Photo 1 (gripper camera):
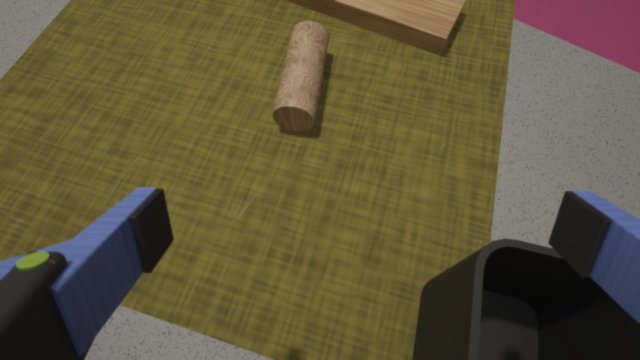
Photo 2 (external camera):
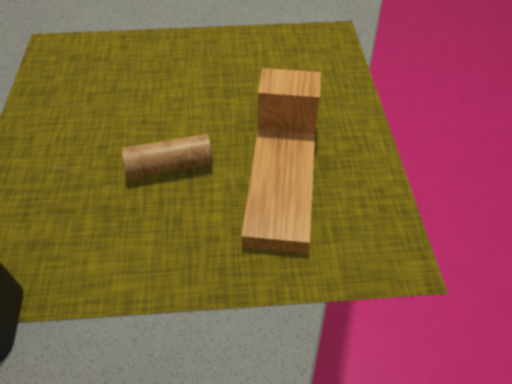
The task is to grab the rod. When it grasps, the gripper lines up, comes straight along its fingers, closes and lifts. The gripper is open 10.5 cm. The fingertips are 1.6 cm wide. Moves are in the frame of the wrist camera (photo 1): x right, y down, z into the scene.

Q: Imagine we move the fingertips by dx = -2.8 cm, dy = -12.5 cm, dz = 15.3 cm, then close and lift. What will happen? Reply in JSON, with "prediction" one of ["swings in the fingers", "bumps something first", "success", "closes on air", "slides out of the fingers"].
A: {"prediction": "closes on air"}

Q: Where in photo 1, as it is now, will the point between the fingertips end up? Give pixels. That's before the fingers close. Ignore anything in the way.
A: (296, 17)

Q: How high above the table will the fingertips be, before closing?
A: 4.9 cm
